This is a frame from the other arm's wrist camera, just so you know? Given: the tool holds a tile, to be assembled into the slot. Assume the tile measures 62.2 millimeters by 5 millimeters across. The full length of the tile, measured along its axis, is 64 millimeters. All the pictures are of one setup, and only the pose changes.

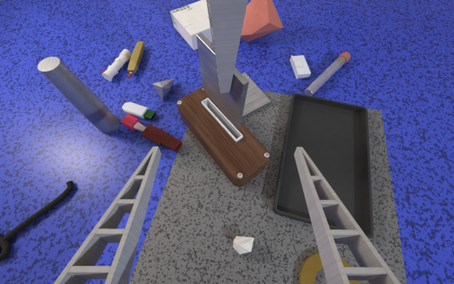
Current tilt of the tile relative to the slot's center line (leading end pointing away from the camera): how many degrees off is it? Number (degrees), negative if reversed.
2
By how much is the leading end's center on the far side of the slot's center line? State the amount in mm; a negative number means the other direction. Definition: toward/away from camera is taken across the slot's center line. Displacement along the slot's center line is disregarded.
0
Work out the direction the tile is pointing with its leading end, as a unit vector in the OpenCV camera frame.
[-0.04, 0.43, 0.90]

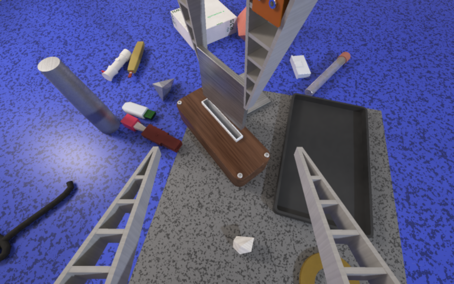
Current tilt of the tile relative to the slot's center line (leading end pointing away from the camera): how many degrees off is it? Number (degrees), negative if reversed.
2
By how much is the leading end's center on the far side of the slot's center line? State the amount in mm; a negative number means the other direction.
2
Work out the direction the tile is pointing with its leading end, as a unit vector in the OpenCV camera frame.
[-0.02, 0.42, 0.91]

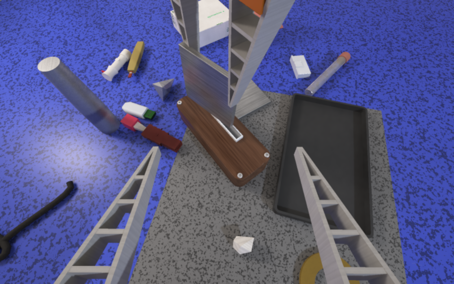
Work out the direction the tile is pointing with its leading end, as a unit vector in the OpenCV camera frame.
[-0.07, 0.46, 0.89]

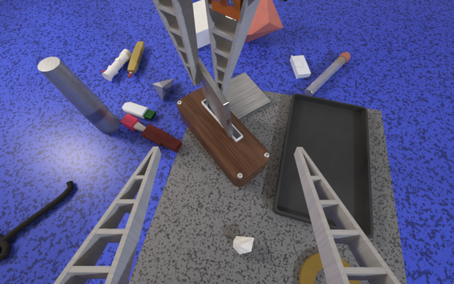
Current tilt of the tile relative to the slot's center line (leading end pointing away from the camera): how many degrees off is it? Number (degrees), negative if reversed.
5
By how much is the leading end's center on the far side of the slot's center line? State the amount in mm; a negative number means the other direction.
3
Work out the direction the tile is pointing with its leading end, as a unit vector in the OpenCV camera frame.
[0.08, 0.38, 0.92]

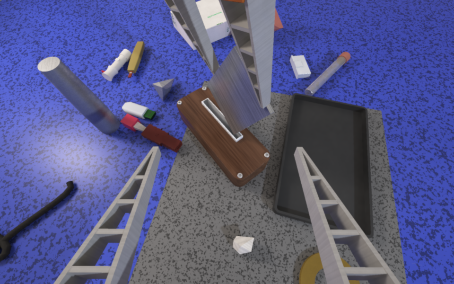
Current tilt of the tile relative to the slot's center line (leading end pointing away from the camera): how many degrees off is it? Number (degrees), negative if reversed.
14
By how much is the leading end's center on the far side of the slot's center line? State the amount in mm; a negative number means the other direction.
3
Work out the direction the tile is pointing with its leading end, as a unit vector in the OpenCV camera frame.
[-0.43, 0.23, 0.87]

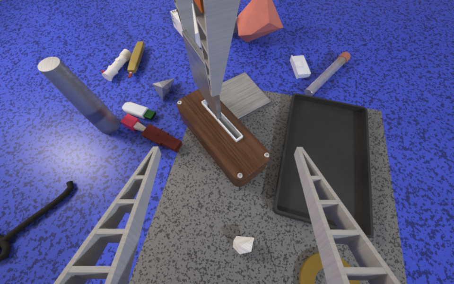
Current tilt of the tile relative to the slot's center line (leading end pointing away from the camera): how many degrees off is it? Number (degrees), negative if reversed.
0
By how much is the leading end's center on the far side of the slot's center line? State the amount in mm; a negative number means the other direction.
21
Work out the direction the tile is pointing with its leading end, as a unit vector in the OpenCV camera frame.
[0.03, 0.45, 0.89]

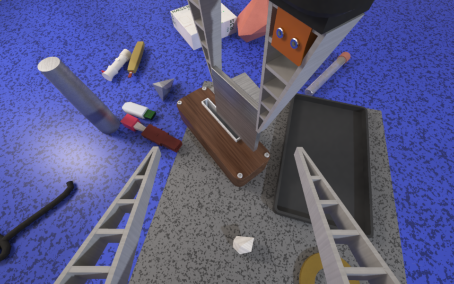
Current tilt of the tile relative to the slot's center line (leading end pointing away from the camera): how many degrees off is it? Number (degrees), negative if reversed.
-2
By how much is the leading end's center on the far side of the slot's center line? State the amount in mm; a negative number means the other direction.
-20
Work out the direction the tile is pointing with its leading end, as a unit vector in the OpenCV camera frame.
[0.03, 0.48, 0.87]

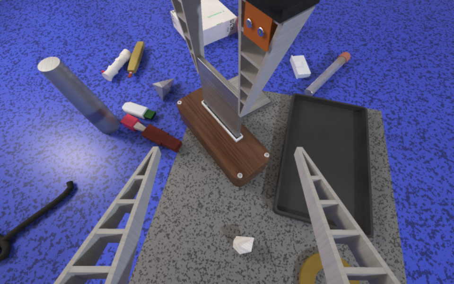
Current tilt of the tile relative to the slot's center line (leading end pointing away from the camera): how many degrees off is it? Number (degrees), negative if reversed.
0
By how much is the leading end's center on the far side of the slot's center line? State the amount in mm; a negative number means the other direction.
0
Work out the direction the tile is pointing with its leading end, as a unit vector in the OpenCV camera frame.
[0.01, 0.46, 0.89]
